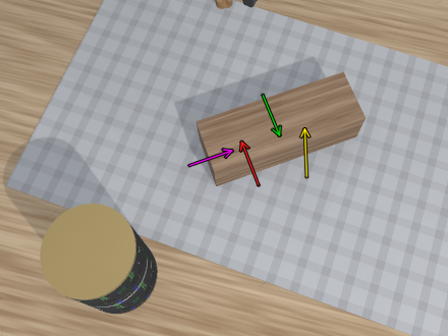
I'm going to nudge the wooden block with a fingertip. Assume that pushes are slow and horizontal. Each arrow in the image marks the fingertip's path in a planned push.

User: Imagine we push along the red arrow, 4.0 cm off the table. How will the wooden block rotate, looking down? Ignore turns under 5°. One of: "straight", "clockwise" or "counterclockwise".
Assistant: clockwise
